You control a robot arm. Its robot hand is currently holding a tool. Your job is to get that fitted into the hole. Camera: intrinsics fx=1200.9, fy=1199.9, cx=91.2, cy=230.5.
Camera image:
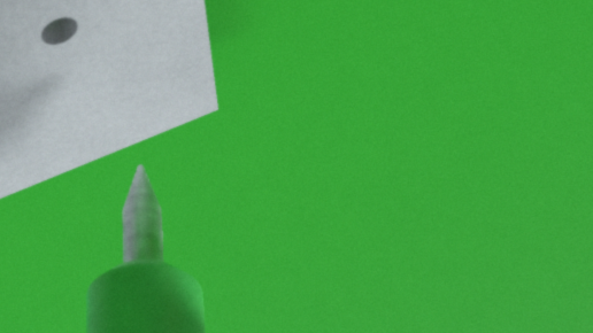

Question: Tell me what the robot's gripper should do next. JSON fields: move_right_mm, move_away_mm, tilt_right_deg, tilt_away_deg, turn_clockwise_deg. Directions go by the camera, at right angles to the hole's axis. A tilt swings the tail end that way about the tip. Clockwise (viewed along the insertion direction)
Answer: {"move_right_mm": -2.2, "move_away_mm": -2.5, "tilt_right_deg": 18, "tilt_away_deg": 12, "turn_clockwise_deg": 0}
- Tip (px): (140, 166)
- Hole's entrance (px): (59, 31)
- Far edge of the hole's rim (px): (64, 41)
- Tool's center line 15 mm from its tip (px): (143, 264)
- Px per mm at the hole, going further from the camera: 4.7
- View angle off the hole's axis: 52°
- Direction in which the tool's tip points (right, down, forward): [0.00, -0.80, 0.60]
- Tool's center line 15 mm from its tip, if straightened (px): (186, 265)
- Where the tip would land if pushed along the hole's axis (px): (79, 34)
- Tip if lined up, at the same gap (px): (120, 164)
